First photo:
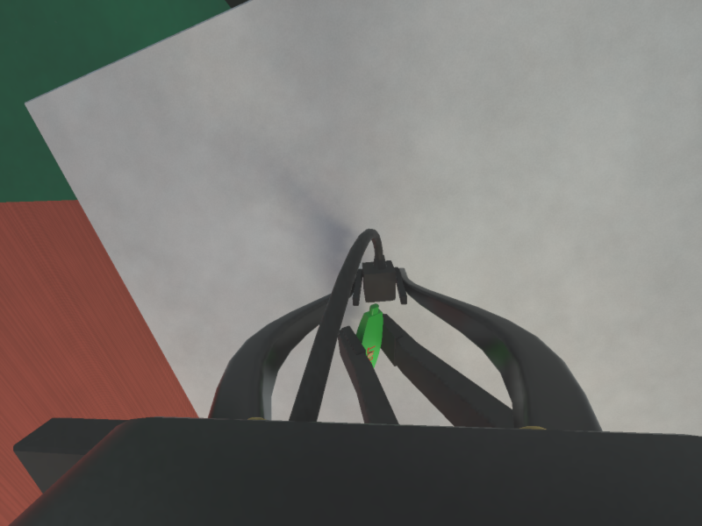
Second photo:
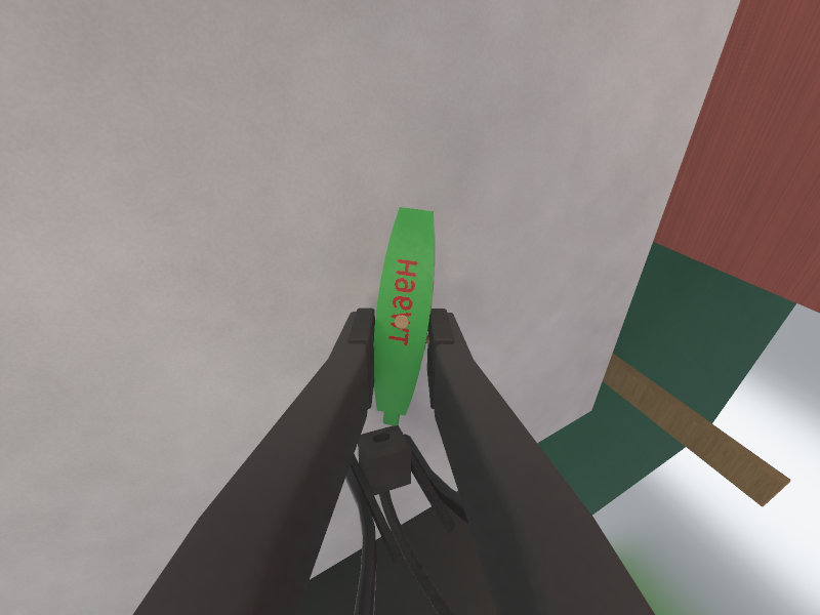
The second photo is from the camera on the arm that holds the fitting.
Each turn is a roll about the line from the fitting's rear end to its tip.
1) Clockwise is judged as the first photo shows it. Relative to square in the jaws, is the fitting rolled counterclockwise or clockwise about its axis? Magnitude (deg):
8° counterclockwise
